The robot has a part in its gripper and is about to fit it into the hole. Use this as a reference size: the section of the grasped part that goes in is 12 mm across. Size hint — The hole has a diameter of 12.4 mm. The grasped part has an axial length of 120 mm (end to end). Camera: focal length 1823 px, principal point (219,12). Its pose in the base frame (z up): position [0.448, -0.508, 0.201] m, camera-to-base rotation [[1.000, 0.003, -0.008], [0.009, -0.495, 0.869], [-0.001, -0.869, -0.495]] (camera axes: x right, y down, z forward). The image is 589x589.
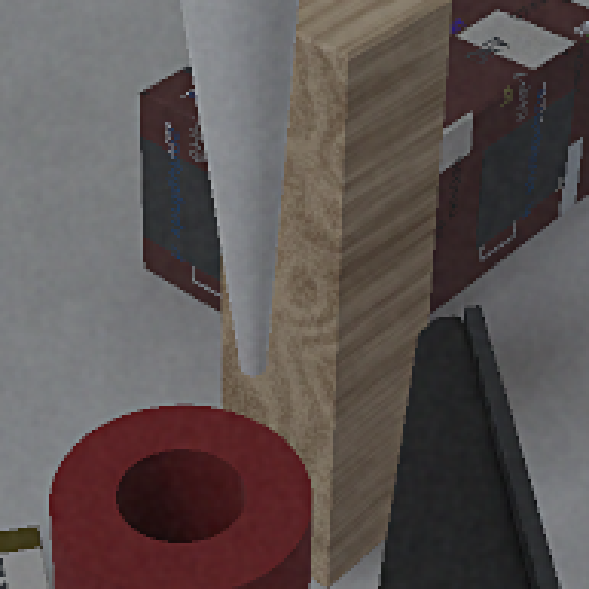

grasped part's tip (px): (253,368)
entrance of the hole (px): (181,494)
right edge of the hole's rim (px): (246,494)
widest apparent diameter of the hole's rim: 130 px
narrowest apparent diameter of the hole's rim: 94 px
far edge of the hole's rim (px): (182,448)
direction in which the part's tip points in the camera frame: [0.04, 0.88, 0.47]
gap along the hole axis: 12.2 mm
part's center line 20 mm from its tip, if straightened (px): (255,193)
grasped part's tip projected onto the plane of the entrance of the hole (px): (252,465)
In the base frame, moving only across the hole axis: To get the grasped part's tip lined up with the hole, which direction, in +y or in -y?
-y
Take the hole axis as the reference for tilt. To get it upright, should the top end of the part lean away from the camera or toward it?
toward
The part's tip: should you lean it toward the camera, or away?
away
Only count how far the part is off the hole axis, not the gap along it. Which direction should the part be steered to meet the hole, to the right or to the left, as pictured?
It should be steered to the left.
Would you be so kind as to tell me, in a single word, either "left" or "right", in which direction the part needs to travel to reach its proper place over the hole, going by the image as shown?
left
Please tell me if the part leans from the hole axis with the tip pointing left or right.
right
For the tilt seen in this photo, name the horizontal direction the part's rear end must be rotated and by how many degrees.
Right, 2.1°
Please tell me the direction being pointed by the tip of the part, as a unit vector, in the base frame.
[0.04, -0.03, -1.00]
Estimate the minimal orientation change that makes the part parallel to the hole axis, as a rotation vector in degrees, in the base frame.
[1, 2, 0]
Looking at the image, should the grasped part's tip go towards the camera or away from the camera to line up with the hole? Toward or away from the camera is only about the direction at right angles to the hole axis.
towards
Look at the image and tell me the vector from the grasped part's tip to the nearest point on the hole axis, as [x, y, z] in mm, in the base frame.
[-6.8, -4.0, 0.0]
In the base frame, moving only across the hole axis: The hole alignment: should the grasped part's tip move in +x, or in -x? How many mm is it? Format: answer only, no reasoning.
6.8 mm -x
